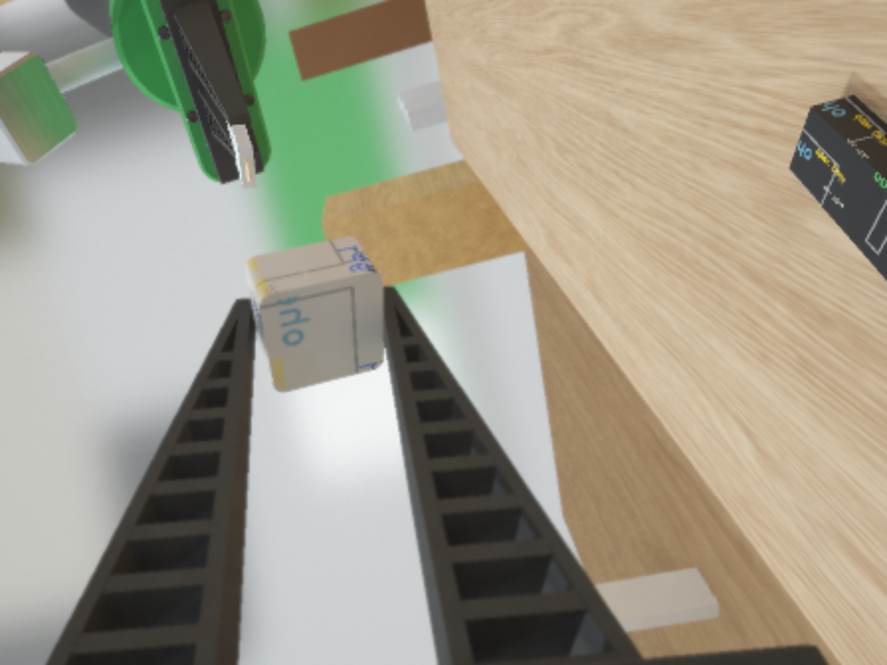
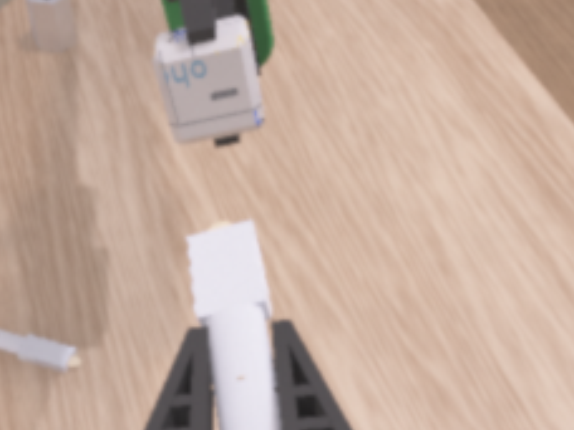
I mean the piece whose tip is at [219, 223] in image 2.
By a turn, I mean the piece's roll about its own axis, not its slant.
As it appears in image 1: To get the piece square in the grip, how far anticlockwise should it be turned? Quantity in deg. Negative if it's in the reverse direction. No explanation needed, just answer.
+9
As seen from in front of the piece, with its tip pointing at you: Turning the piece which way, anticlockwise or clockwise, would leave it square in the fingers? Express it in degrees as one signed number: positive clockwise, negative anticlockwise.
-9
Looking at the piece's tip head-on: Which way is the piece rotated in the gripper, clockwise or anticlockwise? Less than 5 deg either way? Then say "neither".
Clockwise
